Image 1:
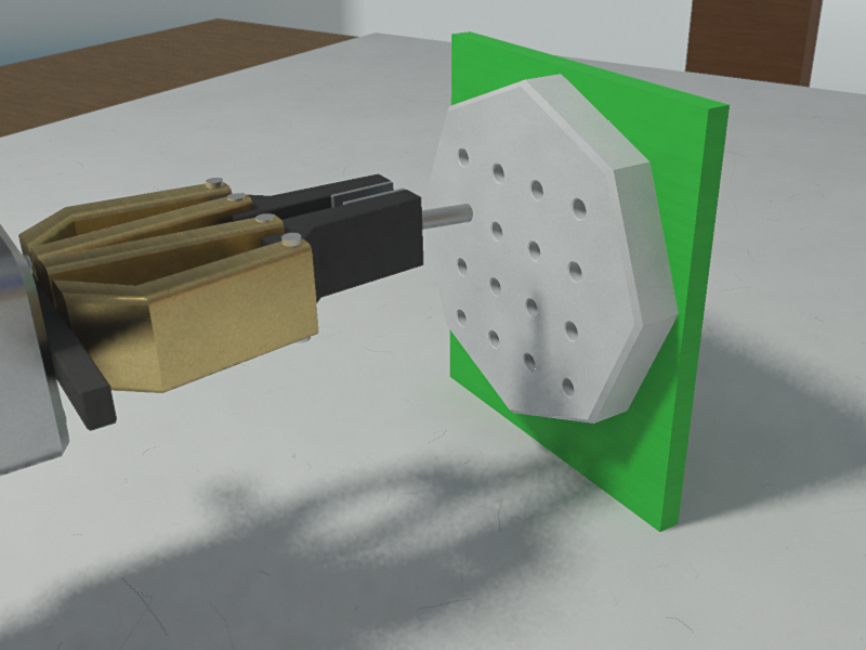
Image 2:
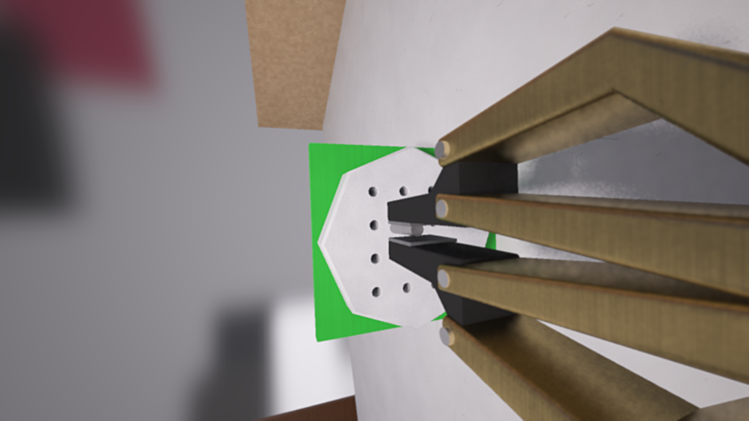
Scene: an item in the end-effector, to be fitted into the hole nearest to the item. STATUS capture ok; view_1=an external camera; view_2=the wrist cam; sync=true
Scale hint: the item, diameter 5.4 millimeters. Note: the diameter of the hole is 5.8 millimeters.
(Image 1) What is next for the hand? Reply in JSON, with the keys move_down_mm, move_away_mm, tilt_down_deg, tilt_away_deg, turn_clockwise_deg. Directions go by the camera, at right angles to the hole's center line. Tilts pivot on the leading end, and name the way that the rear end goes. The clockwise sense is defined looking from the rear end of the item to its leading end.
{"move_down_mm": -1.8, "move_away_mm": -1.4, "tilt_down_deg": 3, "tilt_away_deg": 4, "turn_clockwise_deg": 0}
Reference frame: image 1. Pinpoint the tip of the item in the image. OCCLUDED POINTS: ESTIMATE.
(467, 212)
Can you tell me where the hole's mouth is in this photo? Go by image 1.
(536, 190)
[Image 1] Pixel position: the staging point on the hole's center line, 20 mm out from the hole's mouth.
(480, 203)
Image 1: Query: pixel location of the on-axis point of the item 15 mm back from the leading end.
(424, 219)
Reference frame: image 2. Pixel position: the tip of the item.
(394, 228)
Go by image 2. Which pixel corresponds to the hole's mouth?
(374, 225)
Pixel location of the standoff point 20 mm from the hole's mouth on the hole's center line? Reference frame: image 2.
(387, 226)
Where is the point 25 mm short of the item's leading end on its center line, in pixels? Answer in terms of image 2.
(414, 229)
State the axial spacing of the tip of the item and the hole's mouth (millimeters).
24.3 mm
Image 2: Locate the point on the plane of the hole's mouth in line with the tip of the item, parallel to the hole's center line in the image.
(378, 225)
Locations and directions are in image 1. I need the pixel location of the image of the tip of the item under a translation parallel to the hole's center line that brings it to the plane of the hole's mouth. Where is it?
(534, 197)
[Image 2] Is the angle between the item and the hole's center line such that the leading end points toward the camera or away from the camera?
away
